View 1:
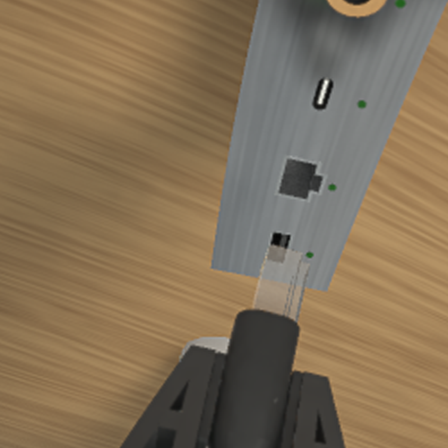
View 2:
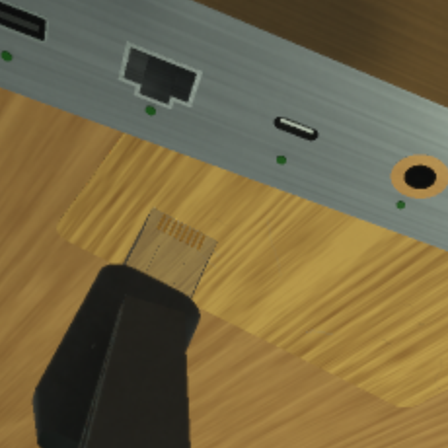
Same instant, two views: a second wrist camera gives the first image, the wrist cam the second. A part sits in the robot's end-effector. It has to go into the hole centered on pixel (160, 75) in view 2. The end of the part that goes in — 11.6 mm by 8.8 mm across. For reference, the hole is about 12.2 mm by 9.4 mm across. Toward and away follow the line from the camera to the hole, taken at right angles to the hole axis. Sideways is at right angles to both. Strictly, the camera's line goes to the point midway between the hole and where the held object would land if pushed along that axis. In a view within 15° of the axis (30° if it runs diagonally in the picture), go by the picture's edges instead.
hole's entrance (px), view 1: (297, 179)
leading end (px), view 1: (281, 261)
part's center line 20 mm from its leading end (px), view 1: (260, 352)
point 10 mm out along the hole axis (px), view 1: (291, 208)
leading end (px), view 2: (180, 235)
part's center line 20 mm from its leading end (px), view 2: (137, 323)
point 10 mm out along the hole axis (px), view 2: (149, 113)
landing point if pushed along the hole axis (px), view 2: (214, 94)
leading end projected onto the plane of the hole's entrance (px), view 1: (303, 148)

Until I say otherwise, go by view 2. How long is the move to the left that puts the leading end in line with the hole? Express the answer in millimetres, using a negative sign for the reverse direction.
10.2

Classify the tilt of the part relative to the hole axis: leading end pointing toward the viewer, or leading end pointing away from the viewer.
away

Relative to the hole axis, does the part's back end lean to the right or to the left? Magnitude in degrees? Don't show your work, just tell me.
left, 9°

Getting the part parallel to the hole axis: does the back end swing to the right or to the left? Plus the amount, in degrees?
right, 9°

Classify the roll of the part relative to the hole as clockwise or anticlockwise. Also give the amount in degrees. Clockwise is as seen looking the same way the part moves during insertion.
clockwise, 3°

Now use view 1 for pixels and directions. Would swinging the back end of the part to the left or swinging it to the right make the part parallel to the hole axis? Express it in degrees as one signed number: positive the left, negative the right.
-3

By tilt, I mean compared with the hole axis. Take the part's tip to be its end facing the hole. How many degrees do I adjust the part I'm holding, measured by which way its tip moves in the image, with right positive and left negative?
-3°
